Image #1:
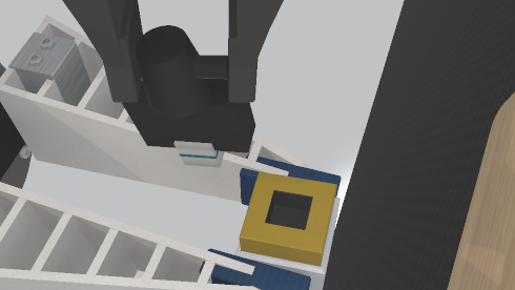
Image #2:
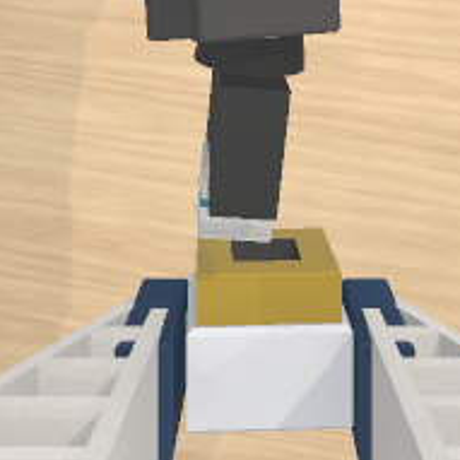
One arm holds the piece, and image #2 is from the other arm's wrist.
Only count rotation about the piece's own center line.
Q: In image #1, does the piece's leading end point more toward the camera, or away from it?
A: Away
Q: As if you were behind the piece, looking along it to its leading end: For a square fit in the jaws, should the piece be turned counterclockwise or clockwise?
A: Counterclockwise
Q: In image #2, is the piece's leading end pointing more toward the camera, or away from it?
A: Away
